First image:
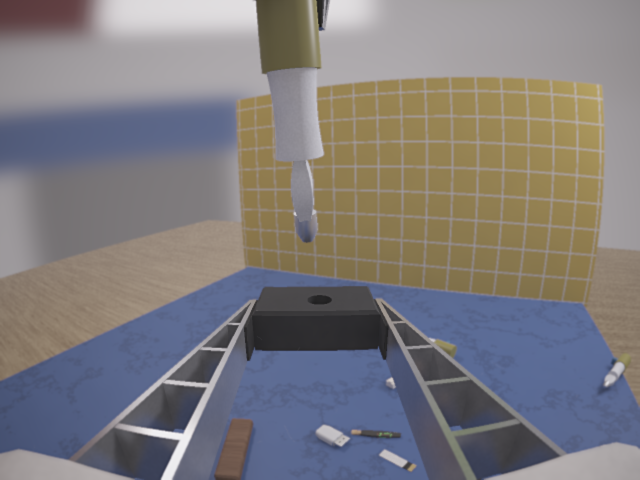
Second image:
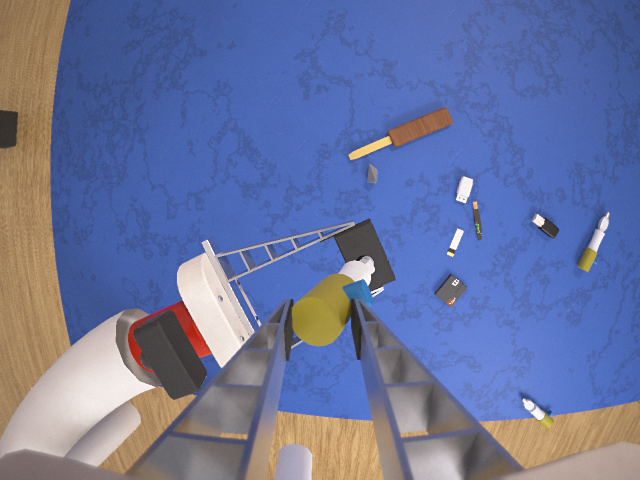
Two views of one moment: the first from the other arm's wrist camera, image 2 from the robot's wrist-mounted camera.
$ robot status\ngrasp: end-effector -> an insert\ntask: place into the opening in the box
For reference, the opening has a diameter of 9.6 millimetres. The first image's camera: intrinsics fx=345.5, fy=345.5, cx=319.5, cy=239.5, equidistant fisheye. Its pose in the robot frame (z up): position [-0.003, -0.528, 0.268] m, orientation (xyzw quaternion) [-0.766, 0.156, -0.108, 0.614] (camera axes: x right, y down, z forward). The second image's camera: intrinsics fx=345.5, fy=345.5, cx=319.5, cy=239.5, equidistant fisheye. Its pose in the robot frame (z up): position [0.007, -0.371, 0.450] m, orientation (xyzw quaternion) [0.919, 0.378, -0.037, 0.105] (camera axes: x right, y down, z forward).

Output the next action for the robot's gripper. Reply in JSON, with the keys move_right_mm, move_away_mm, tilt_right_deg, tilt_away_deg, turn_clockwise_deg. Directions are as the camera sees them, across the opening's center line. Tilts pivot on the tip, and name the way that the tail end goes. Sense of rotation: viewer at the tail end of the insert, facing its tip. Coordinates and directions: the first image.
{"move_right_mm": 4.3, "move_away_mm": -5.9, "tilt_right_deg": 4, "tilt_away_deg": 11, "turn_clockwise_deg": 0}
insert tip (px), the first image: (307, 240)
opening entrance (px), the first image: (319, 299)
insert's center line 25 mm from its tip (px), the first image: (301, 176)
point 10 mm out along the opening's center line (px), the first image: (319, 275)
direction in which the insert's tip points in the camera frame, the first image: [0.08, 0.91, 0.41]
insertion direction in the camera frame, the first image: [0.01, 0.97, 0.22]
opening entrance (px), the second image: (363, 262)
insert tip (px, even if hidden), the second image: (368, 261)
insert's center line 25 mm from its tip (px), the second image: (358, 272)
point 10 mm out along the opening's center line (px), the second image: (362, 265)
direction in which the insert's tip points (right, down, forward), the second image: [0.34, -0.19, 0.92]
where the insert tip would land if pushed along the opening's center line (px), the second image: (368, 253)
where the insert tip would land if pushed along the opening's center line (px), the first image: (308, 294)
